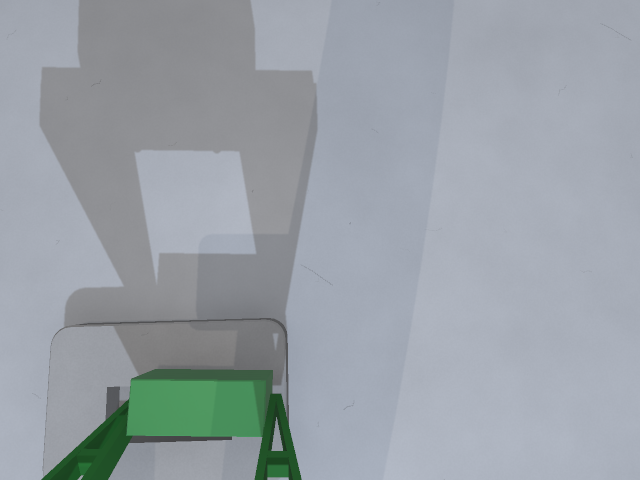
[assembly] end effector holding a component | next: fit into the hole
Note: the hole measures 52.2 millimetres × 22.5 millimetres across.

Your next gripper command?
Turn the component 2° anticlockwise, as seen from its tail end. Shift the component 1.85 cm to the left and 0.82 cm toward the bottom of the picture. Then slide it straight in.
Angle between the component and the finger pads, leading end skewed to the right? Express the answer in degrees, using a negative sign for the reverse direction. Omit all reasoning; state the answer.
0
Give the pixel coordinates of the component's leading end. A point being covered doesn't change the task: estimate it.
(213, 393)
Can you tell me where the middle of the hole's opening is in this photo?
(168, 413)
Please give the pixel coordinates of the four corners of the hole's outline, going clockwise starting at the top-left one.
(107, 386), (231, 383), (231, 439), (104, 444)
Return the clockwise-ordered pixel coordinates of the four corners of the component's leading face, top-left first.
(157, 369), (272, 371), (270, 417), (153, 416)
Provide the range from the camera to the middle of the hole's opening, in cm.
18.9 cm
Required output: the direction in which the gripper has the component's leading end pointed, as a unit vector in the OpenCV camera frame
[-0.01, 0.16, 0.99]
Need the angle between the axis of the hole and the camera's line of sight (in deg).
25°
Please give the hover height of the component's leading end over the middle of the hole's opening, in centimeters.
0.16 cm
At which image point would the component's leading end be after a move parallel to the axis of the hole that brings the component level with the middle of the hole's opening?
(214, 392)
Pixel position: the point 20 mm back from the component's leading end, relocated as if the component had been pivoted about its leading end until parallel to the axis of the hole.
(198, 407)
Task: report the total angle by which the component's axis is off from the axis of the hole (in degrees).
1°
